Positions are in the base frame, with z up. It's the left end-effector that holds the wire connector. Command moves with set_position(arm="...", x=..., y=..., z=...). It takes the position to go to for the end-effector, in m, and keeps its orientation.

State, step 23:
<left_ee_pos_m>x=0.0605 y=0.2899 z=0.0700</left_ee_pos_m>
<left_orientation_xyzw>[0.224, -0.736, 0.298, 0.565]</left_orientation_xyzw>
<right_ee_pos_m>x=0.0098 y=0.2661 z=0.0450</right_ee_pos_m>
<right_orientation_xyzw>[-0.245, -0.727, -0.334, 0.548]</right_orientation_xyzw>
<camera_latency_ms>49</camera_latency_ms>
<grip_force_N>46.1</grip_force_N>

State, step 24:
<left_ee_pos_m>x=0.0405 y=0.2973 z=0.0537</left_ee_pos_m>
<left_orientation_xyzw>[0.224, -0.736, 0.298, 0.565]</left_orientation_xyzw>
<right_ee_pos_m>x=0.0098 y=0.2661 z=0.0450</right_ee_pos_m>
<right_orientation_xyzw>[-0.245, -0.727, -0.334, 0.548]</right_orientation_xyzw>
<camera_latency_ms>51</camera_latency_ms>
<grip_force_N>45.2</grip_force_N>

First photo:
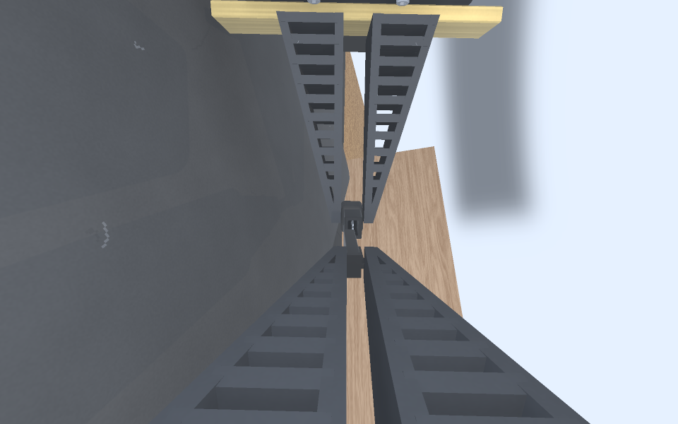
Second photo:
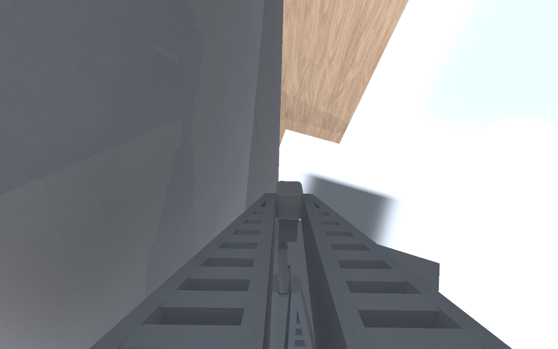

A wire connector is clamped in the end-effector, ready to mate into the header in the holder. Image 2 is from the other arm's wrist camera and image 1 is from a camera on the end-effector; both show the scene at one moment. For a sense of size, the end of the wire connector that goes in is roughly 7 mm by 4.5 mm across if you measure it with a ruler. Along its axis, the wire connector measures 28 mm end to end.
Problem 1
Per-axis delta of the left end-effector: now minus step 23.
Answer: x=-0.0200 y=0.0074 z=-0.0163
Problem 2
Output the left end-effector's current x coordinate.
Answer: 0.0405
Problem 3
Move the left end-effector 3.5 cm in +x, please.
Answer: set_position(arm="left", x=0.0755, y=0.2973, z=0.0537)
